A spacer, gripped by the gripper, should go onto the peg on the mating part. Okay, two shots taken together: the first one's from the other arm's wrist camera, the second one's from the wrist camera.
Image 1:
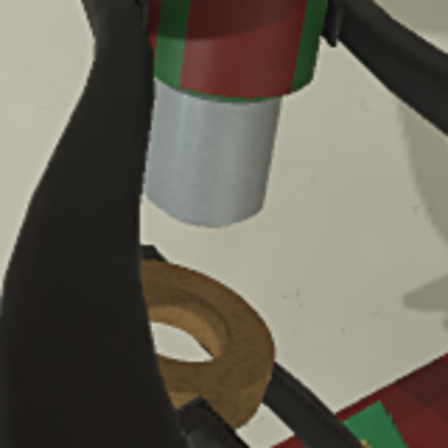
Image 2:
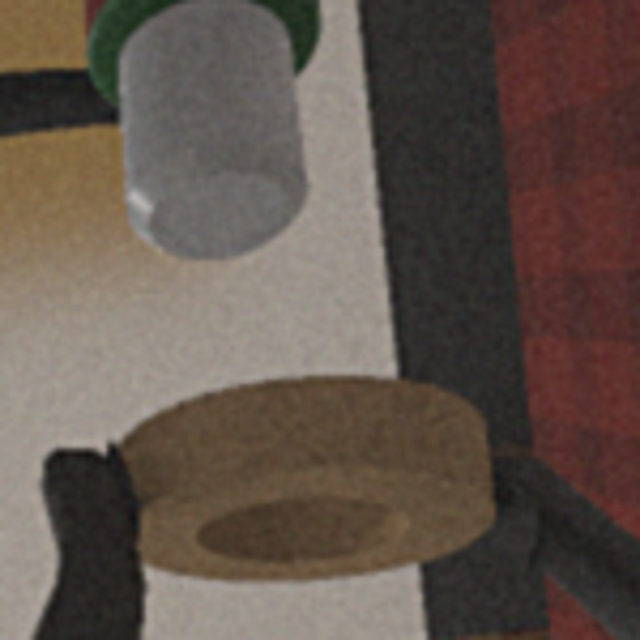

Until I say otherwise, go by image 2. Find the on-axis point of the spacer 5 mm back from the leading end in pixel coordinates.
(297, 498)
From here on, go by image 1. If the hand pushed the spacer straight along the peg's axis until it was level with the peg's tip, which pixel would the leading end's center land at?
(193, 182)
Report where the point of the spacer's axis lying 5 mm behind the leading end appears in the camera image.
(167, 344)
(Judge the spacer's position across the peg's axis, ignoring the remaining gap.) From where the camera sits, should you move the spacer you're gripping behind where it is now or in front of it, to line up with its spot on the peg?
In front
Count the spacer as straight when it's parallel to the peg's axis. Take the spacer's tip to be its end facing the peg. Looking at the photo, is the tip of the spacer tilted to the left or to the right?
To the right.
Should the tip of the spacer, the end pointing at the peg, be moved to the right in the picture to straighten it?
No
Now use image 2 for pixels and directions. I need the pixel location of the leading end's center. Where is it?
(294, 448)
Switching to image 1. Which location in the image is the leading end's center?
(174, 320)
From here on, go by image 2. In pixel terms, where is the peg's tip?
(218, 218)
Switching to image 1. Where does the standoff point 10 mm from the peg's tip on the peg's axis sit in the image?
(192, 255)
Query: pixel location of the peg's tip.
(200, 200)
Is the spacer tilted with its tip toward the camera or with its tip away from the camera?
It's tilted 2° with its tip away from the camera.
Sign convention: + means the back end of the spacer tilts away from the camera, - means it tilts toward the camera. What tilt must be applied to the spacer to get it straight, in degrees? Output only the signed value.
+2
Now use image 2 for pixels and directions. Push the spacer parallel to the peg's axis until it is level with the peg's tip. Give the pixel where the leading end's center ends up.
(269, 218)
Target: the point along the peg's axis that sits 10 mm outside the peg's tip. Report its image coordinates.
(225, 300)
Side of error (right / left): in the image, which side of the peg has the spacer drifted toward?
Right
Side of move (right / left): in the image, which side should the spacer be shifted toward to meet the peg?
Left
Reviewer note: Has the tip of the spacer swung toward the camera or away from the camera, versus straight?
The tip has swung 7° toward the camera.
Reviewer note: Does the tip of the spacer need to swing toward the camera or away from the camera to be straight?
The tip needs to swing 7° away from the camera.
